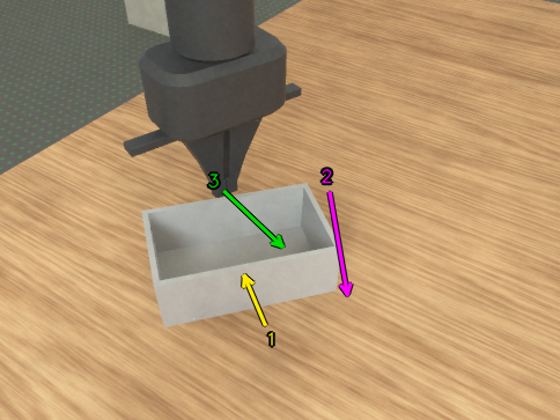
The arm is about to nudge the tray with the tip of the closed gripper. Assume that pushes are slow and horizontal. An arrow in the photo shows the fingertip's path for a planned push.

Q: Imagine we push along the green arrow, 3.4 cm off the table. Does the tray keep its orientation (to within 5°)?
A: No
